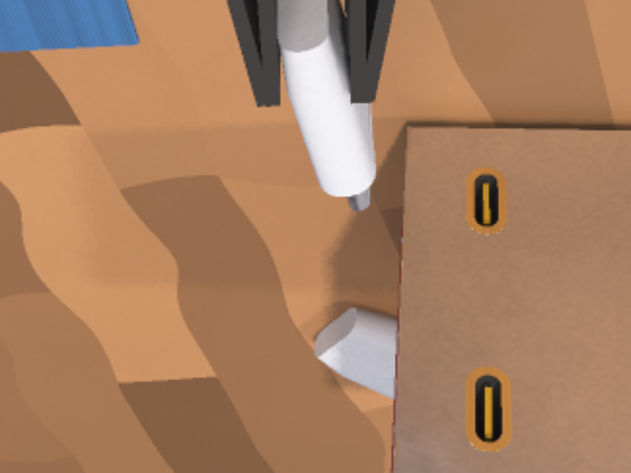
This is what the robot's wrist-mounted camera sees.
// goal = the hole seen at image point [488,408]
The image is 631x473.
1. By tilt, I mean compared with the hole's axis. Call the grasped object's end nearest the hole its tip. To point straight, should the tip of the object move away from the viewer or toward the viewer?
toward
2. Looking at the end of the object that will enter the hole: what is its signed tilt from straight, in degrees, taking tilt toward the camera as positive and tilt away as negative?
-2°
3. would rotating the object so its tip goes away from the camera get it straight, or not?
no
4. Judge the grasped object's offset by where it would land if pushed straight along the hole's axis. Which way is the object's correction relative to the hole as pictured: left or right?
Right
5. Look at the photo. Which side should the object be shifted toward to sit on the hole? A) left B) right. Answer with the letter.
B
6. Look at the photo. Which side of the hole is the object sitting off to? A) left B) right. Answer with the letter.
A
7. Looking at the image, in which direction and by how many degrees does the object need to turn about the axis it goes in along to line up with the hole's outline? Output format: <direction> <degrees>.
clockwise 6
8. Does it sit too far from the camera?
Yes.
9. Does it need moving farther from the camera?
No.
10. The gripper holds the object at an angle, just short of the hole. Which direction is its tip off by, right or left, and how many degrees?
Right, 8 degrees
